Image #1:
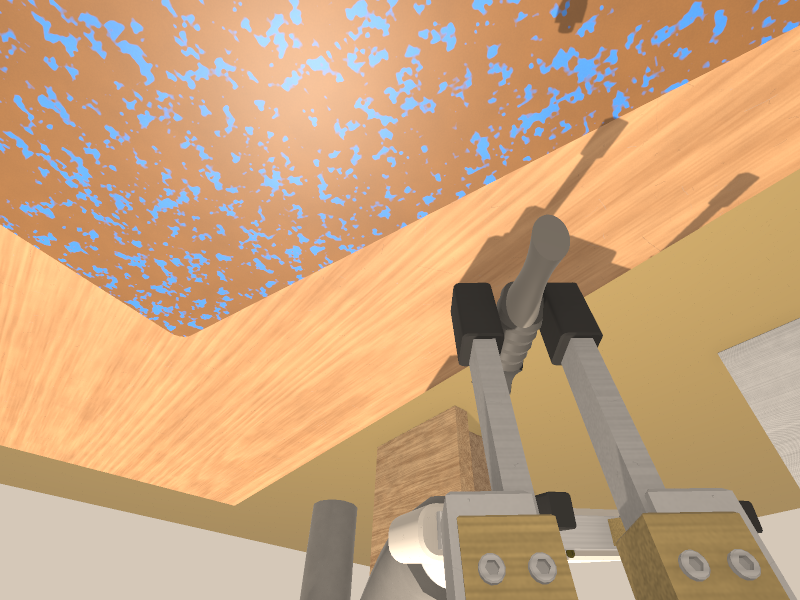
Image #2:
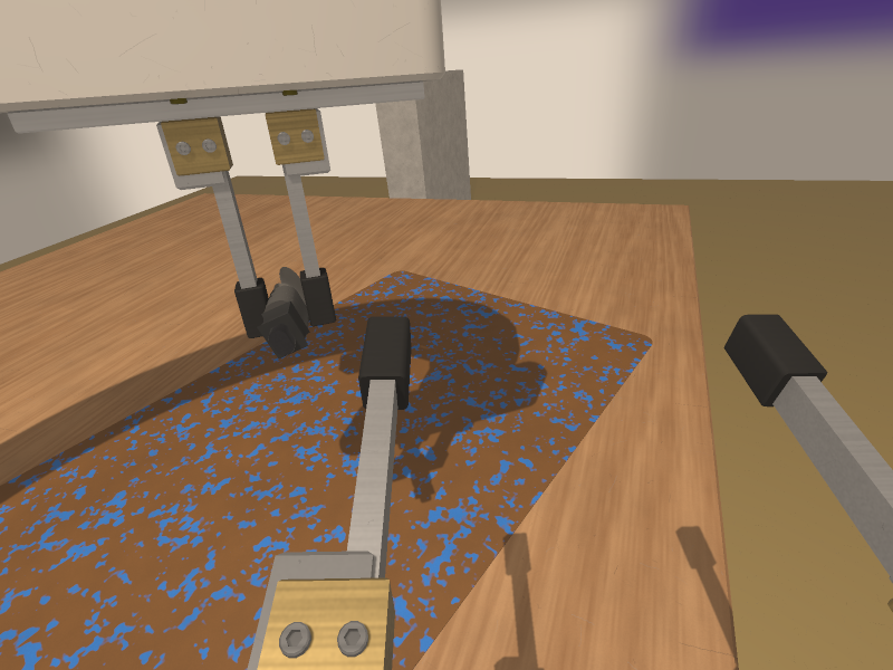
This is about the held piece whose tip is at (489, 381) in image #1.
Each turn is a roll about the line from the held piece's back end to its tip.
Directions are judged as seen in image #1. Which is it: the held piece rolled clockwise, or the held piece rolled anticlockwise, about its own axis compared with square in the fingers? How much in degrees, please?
clockwise, 17 degrees
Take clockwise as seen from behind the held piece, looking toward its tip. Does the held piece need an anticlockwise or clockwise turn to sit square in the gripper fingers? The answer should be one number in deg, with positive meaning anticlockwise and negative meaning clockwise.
+17
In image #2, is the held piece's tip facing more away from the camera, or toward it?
toward
